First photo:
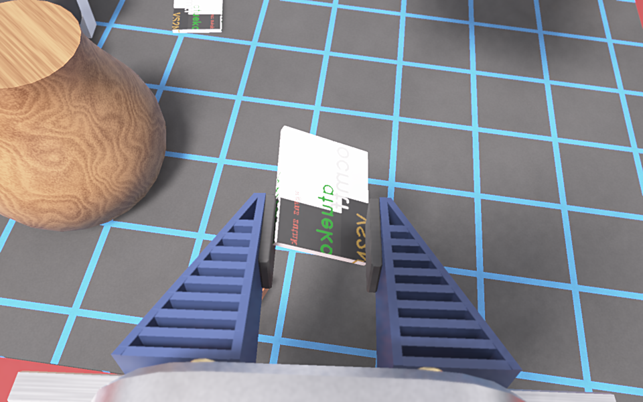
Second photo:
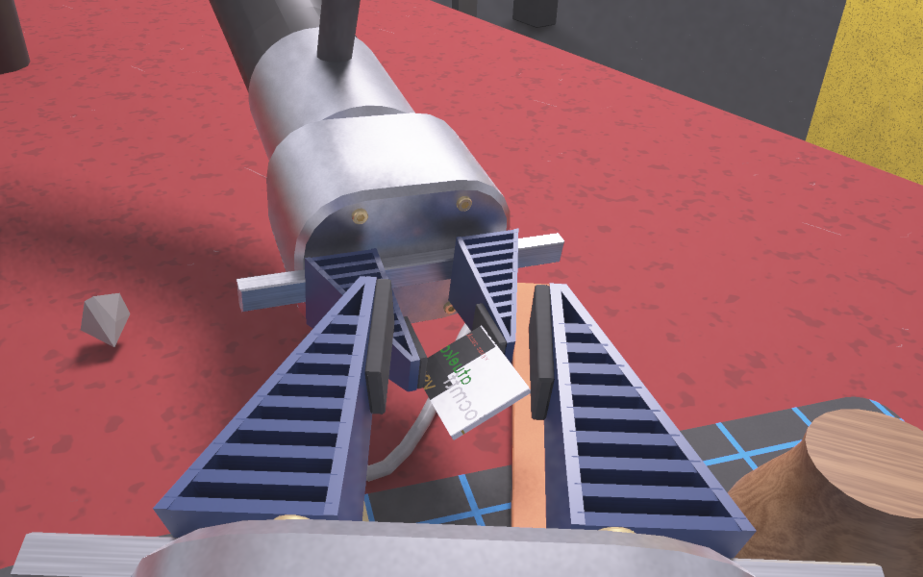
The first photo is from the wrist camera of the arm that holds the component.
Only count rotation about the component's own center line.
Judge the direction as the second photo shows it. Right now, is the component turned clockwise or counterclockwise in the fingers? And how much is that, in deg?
25° counterclockwise
